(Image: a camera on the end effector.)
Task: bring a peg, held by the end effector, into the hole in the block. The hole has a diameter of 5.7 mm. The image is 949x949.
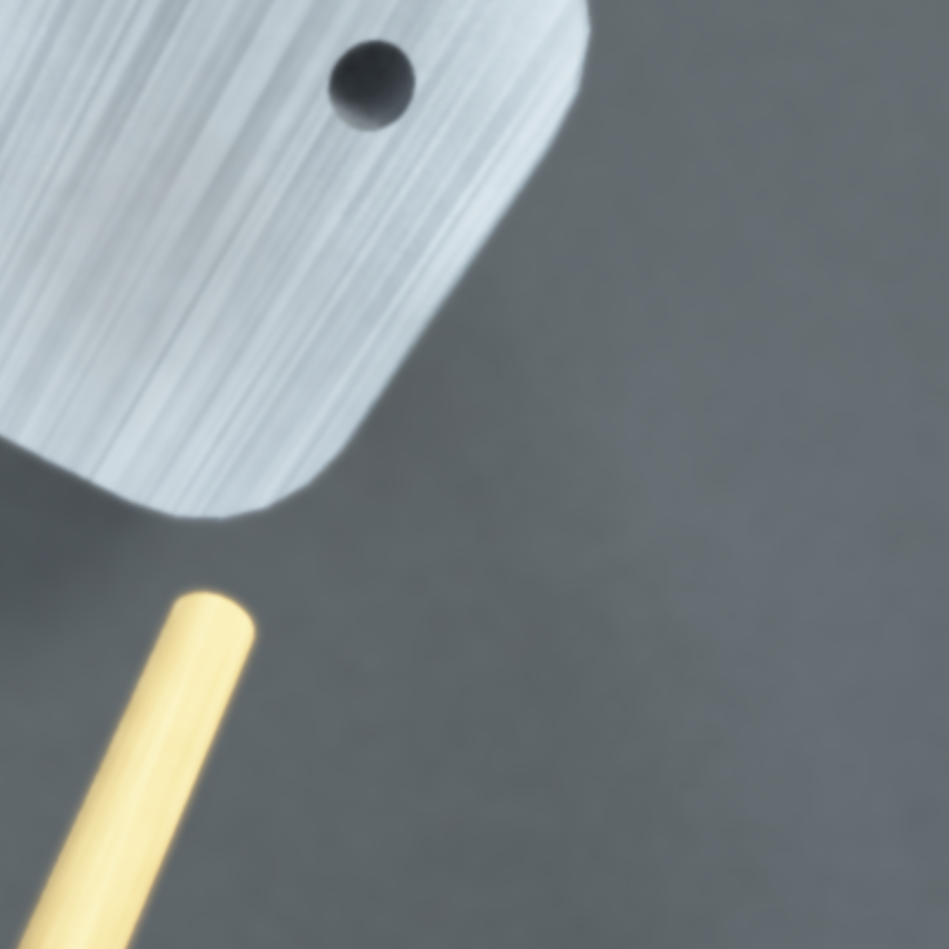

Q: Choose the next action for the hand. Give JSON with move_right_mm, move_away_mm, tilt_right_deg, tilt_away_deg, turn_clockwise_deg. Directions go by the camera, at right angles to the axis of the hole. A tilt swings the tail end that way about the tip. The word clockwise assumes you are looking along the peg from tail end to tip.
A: {"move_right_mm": 14.8, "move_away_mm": -23.4, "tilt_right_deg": 21, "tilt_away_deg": -12, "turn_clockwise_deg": 0}
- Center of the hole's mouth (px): x=371, y=86
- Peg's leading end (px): x=213, y=621
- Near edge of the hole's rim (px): x=367, y=40
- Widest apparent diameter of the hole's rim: 94 px
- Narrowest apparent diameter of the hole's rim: 85 px
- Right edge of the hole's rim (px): x=415, y=78
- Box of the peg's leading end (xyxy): [173, 590, 254, 652]
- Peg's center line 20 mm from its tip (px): x=107, y=867
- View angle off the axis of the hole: 16.3°
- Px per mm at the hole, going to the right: 15.5
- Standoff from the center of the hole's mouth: 25 mm
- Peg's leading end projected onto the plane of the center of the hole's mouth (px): x=207, y=446
